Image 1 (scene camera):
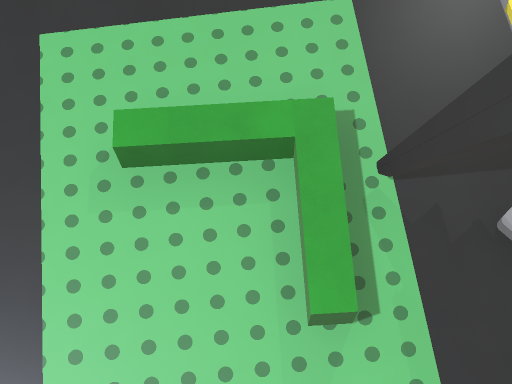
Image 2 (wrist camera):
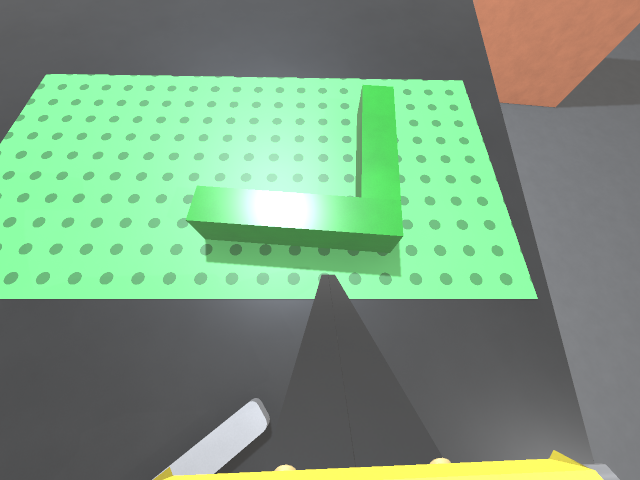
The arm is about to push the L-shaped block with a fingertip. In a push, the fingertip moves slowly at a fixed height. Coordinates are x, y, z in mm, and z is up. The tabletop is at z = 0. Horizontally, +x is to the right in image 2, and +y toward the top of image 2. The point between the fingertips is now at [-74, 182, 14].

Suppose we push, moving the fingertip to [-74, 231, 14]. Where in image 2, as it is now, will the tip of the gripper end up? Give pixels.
[326, 219]

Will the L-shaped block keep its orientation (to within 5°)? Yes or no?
Yes

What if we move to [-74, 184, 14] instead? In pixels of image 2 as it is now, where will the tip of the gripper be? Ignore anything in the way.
[328, 277]

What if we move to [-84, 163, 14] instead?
[312, 307]

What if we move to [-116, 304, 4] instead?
[280, 154]

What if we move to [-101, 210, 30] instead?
[289, 234]
